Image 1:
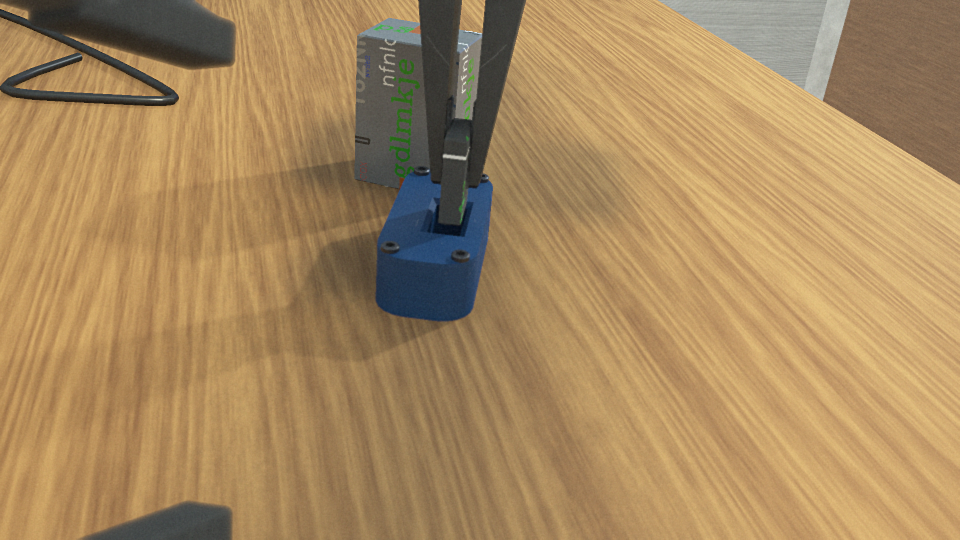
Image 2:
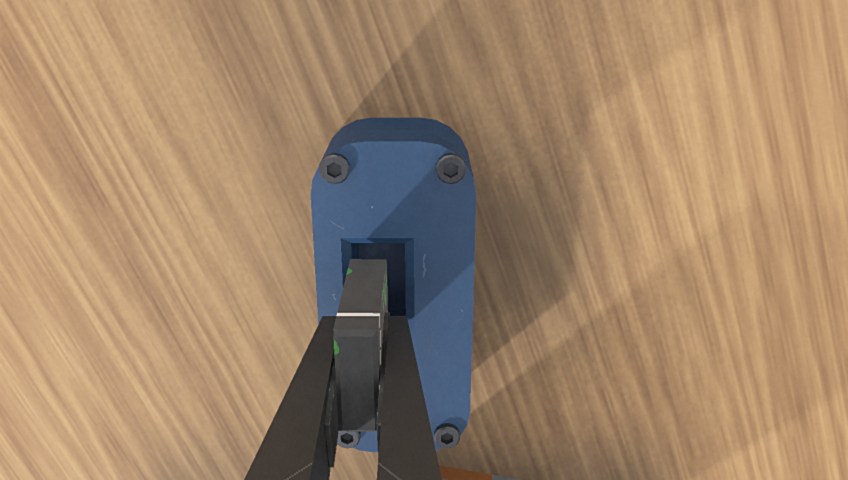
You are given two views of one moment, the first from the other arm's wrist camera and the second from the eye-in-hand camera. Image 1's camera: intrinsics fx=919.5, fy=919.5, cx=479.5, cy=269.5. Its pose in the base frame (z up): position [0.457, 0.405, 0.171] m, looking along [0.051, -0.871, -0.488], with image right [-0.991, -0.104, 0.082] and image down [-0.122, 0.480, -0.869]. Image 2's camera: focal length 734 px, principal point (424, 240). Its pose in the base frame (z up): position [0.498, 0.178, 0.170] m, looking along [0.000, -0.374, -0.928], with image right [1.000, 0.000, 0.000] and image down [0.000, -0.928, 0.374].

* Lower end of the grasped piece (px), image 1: (453, 213)
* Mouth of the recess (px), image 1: (447, 216)
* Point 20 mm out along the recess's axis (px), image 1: (451, 165)
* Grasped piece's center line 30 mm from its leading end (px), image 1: (459, 135)
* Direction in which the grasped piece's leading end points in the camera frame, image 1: [-0.09, 0.87, 0.49]
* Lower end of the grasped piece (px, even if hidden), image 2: (370, 302)
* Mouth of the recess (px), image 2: (378, 299)
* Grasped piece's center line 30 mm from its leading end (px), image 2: (358, 376)
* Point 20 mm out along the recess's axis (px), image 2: (373, 344)
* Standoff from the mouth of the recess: 1.6 mm
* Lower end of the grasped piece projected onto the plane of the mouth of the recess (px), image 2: (370, 298)
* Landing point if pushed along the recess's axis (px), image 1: (452, 217)
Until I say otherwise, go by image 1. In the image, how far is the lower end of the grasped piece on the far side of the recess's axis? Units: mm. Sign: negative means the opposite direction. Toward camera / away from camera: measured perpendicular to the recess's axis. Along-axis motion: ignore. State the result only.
-0.3
